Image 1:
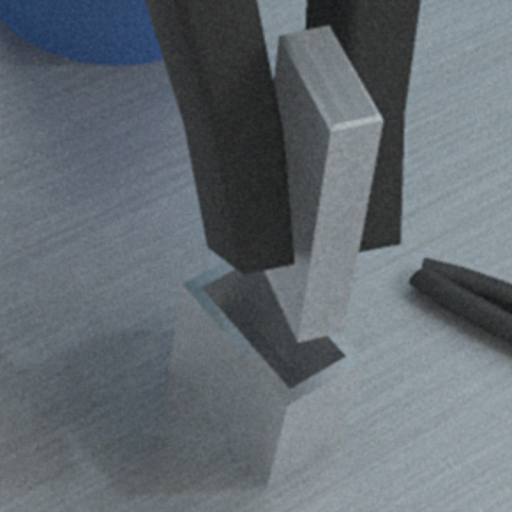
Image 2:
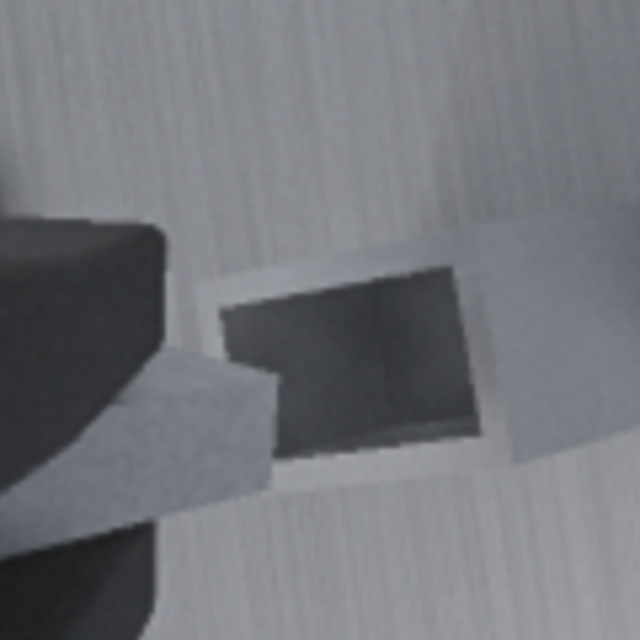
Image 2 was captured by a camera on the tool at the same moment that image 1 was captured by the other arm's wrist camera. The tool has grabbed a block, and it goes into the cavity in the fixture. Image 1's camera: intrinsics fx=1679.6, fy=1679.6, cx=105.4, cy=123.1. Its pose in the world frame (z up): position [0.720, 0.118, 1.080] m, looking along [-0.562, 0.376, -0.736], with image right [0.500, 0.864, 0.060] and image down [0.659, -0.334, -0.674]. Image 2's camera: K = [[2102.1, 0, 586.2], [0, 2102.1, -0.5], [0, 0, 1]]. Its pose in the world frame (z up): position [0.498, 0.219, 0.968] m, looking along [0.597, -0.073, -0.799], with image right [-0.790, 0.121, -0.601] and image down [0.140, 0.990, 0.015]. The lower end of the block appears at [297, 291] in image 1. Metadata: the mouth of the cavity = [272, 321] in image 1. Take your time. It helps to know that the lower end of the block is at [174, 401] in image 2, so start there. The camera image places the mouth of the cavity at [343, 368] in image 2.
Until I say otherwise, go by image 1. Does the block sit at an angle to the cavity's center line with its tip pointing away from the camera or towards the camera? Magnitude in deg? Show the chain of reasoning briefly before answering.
Tip at [297, 291]
30 mm back along its center line: [317, 158]
If it were straight, that would be at [327, 163]
The difference has a component of 2.4 px away from the camera
At about 5.24 px/mm, that's 2.4 / 5.24 = 0.5 mm
Its rear end leans asin(0.5 / 30) = 1° that way, so its tip points towards the camera
Answer: 1° towards
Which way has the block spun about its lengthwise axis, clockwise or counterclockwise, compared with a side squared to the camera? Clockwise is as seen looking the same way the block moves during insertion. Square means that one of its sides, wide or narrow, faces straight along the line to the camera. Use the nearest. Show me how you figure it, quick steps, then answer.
Across its tip, its midline runs from [278, 296] to [316, 287]
Square to the camera, that would run from [277, 288] to [317, 294]
So it's rolled about 28° counterclockwise
Answer: Counterclockwise
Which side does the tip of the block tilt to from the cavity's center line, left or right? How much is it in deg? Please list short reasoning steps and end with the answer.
Tip at [297, 291]
30 mm back along its center line: [317, 158]
If it were straight, that would be at [327, 163]
The difference has a component of 11.4 px left
At about 7.16 px/mm, that's 11.4 / 7.16 = 1.6 mm
Its rear end leans asin(1.6 / 30) = 3° that way, so its tip points right
Answer: 3° right
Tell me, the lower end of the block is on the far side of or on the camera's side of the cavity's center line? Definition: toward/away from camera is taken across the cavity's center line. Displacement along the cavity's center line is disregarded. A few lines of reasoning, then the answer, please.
Image 1: tip at [297, 291], cavity at [272, 321]
Image 2: tip at [174, 401], cavity at [343, 368]
Let g be the gap along the axis, d the offset away from image 1's camera, and s the offset to the right in image 1
s ≈ 2.7 mm
In image 1 it looks 5.3 mm out along the axis: 0.6 g + 0.8 d - 0.01 s = 5.3
In image 2 it looks 11.2 mm out along the axis: 0.7 g - 0.44 d + 0.56 s = 11.2
Solving: g = 12.3 mm, d = -2.5 mm
Answer: Camera's side
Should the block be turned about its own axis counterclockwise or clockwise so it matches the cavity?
Counterclockwise
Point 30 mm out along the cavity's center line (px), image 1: [299, 201]
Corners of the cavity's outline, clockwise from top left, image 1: [201, 287], [256, 257], [346, 356], [289, 389]
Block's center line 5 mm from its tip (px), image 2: [117, 412]
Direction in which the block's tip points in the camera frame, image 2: [0.57, 0.02, 0.82]
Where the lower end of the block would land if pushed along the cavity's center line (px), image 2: [306, 372]
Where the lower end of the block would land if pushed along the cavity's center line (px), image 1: [286, 337]
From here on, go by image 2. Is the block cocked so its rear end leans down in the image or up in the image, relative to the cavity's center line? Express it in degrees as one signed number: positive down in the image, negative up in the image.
-1
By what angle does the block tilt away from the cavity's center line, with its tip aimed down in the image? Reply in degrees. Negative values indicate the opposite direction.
1
